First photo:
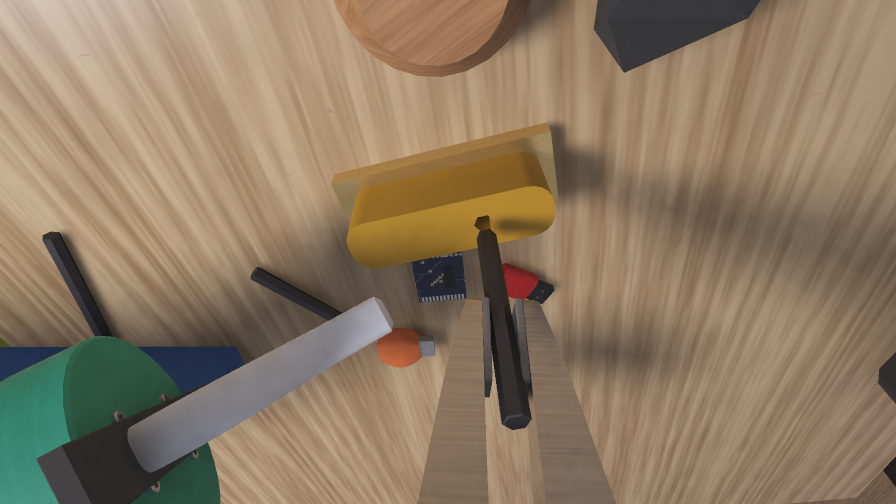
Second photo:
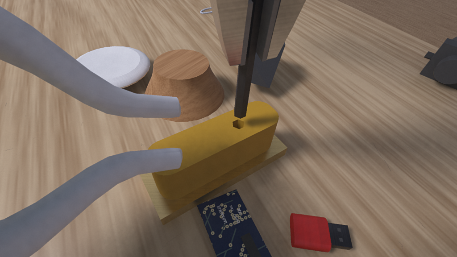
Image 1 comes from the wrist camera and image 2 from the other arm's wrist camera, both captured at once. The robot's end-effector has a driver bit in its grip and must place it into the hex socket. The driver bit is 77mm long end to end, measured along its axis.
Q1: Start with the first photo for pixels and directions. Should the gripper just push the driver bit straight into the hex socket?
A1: Yes. It's lined up and straight, so push it straight in.
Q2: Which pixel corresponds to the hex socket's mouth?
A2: (484, 223)
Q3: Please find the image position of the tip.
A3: (486, 235)
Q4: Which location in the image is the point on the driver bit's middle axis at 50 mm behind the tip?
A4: (503, 338)
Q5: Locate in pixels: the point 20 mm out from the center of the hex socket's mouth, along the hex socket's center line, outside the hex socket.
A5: (489, 256)
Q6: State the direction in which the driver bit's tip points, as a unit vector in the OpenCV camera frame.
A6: [-0.03, -0.63, 0.77]
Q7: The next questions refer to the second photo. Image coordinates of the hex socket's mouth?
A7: (238, 124)
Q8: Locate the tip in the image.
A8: (239, 114)
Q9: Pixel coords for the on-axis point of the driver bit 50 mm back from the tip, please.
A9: (250, 27)
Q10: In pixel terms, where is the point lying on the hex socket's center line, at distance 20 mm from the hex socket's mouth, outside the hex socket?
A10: (241, 98)
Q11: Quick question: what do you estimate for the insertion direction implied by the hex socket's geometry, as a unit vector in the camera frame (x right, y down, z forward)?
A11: [-0.05, 0.67, 0.74]
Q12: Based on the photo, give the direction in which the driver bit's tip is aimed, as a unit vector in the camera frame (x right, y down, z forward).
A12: [-0.06, 0.67, 0.74]
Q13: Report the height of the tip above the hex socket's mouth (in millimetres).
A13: 8 mm
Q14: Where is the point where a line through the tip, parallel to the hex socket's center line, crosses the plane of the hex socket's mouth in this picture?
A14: (238, 124)
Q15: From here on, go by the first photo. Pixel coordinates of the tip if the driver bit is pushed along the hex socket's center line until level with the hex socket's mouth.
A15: (484, 223)
